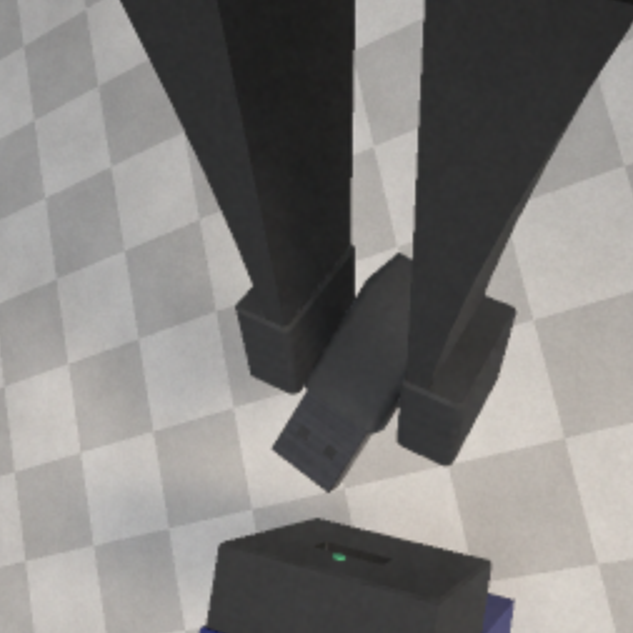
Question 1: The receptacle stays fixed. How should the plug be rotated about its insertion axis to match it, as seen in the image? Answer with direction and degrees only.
clockwise 7 degrees
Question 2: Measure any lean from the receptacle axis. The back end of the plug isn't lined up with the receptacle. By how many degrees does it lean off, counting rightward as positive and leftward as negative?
+23°
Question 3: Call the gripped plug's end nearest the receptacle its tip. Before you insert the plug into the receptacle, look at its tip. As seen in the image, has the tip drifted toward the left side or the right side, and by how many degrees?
The left side, 23 degrees
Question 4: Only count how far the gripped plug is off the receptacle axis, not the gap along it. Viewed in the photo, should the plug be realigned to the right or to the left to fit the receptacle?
Right
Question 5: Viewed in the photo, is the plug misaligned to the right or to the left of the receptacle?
Left
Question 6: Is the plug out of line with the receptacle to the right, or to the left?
left
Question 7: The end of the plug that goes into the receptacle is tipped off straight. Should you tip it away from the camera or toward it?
toward
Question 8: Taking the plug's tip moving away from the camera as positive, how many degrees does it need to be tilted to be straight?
-15°
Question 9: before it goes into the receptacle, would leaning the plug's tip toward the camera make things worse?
no
